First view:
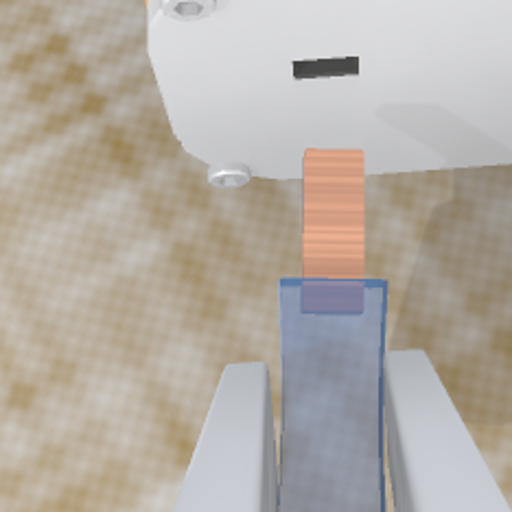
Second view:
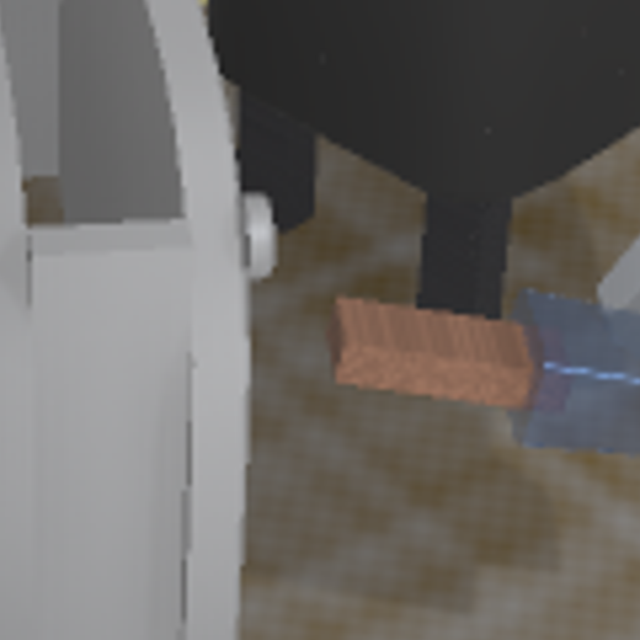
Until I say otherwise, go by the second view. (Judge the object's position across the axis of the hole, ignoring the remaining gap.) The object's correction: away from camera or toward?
Toward the camera.
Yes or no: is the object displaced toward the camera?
No
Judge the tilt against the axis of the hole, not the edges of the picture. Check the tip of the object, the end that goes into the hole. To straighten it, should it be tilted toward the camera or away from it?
Away from it
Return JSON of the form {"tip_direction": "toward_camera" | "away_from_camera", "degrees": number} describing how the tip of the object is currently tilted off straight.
{"tip_direction": "toward_camera", "degrees": 2.8}
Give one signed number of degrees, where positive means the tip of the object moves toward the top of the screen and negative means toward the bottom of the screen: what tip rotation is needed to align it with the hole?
-11.8
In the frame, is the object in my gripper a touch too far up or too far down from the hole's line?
down
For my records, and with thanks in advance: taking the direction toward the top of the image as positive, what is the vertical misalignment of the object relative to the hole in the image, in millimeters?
-1.2 mm
